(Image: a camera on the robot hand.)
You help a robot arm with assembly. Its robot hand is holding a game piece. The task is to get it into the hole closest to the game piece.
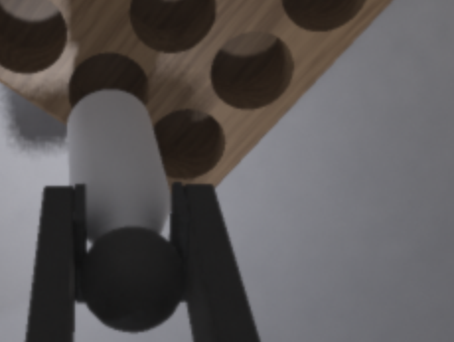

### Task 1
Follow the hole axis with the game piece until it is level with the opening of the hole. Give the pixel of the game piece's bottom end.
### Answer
[107, 100]
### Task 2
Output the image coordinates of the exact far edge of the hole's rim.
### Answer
[110, 128]
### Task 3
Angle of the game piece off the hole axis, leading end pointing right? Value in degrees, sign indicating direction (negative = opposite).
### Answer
-3
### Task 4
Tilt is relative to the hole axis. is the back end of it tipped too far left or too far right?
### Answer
right
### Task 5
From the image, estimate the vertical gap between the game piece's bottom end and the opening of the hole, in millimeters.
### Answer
18.6 mm
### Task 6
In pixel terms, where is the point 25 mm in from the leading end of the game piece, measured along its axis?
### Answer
[116, 174]
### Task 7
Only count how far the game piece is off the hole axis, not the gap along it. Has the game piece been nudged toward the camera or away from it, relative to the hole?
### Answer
Away from it
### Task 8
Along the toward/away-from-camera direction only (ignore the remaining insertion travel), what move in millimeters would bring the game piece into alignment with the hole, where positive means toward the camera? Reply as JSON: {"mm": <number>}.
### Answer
{"mm": 2.7}
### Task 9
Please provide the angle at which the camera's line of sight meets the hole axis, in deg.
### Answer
23°
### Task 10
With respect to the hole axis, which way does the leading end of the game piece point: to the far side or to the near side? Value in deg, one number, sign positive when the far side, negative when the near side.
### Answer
-2
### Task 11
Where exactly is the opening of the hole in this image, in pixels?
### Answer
[108, 91]
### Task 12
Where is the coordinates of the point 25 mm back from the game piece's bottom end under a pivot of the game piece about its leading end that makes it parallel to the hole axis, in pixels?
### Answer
[111, 171]
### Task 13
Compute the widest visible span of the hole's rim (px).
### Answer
82 px
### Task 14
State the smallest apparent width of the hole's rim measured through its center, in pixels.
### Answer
76 px
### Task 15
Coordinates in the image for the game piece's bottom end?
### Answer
[108, 127]
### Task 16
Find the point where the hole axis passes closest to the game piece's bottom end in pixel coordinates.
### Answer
[110, 118]
